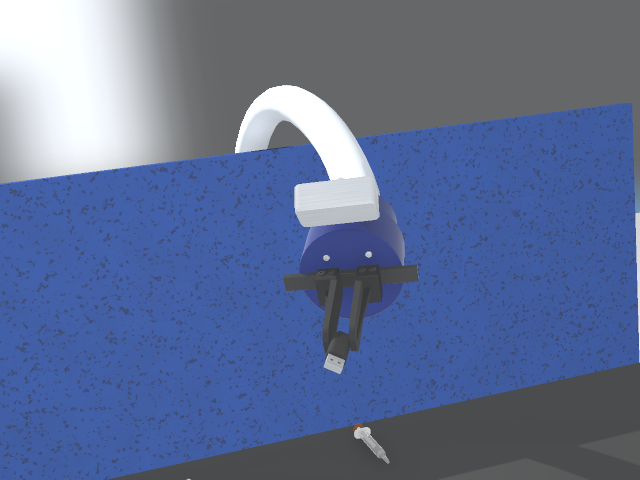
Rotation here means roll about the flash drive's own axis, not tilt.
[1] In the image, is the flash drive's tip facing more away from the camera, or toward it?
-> Toward
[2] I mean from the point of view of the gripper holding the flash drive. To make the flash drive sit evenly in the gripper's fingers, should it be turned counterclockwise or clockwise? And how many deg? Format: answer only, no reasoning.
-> 29° clockwise
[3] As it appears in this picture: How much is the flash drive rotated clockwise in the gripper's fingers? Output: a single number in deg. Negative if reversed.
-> 29
